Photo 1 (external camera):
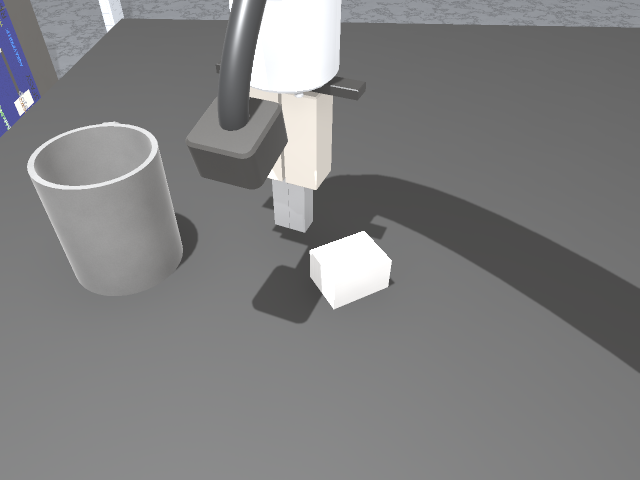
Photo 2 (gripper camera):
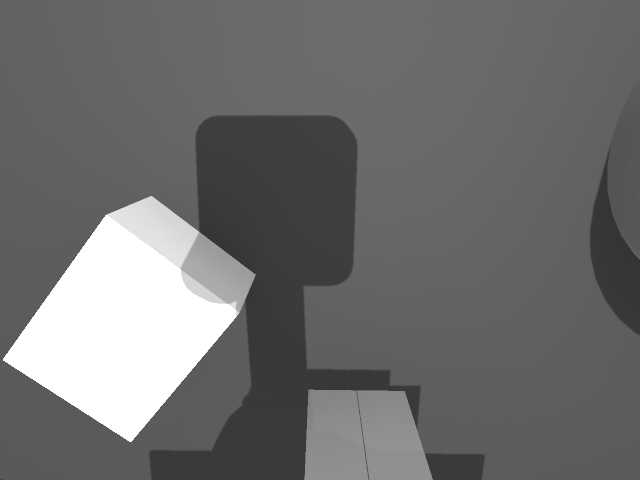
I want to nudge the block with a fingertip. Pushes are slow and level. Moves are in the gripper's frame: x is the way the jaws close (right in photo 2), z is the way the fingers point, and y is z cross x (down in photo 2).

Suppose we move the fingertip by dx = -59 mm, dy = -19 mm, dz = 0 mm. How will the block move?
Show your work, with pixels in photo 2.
The push goes from (355, 410) to (113, 340).
In photo 2, it goes mostly left.
The center of mass is at (141, 313).
The push's line passes below the center of mass.
Pushing left, below the center of mass, turns it clockwise.
Answer: It slides, and turns clockwise by about 50° (seen from above).
